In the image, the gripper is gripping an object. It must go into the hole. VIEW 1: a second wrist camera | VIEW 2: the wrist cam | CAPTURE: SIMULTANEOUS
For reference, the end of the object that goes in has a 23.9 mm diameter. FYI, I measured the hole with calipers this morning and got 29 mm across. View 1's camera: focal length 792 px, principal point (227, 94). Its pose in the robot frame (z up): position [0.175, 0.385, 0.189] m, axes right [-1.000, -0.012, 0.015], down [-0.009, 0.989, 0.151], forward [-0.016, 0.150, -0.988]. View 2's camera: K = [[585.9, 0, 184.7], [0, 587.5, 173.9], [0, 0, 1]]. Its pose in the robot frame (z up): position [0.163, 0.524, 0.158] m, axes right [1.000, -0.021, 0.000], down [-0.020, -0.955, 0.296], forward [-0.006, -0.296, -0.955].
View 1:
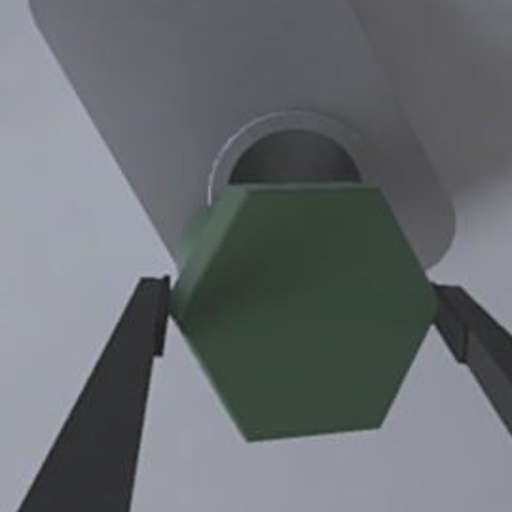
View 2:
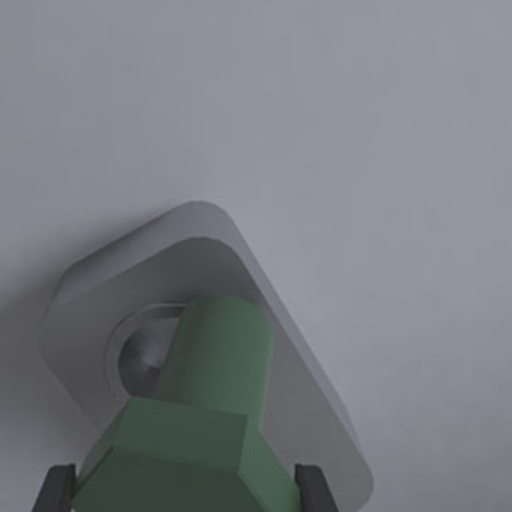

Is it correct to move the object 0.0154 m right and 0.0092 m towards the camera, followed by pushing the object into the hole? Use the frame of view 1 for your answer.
No. Swing the object's rear end 15° left and 8° away from the camera, pivoting on its tip. Then make that move, and push it straight in.

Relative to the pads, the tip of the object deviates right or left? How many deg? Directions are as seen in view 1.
left, 13°
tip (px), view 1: (231, 256)
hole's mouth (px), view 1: (294, 195)
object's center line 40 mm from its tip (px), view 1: (294, 298)
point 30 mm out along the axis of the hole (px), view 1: (311, 243)
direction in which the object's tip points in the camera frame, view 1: [-0.25, 0.03, 0.97]
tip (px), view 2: (225, 333)
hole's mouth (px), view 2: (173, 367)
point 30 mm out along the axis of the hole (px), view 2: (170, 454)
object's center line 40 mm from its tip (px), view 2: (189, 479)
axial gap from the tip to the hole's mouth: 0.0036 m
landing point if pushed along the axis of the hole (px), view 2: (224, 325)
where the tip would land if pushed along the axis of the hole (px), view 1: (231, 250)
